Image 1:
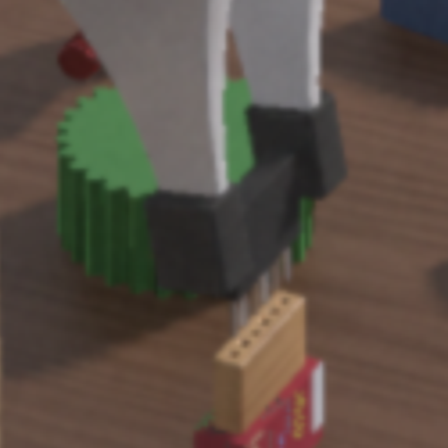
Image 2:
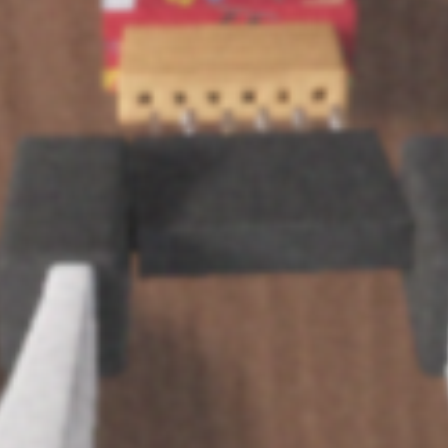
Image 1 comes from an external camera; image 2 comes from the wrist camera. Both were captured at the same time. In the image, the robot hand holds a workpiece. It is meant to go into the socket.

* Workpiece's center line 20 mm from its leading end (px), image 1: x=256, y=201
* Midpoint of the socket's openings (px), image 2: x=233, y=98
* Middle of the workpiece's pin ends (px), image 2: x=244, y=112
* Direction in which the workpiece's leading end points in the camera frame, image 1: [0.05, 0.92, 0.39]
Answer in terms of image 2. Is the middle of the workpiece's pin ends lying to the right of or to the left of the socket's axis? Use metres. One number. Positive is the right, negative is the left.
0.0010
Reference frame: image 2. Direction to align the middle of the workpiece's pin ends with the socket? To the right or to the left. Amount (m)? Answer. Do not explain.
Left, 0.0010 m
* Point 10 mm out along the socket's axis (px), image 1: x=259, y=272
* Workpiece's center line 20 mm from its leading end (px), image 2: x=269, y=221
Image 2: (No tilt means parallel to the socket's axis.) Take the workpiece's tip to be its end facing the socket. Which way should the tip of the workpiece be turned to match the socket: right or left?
Right
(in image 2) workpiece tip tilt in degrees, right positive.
-4
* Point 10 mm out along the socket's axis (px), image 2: x=236, y=146
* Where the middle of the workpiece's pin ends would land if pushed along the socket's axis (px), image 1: x=260, y=330
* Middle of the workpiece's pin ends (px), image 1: x=260, y=307
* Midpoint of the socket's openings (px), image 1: x=259, y=326
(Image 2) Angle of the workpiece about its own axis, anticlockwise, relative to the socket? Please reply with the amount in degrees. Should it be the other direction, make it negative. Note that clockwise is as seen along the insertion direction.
-1
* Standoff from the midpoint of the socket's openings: 0.0044 m
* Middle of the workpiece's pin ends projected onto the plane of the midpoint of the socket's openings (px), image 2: x=242, y=92
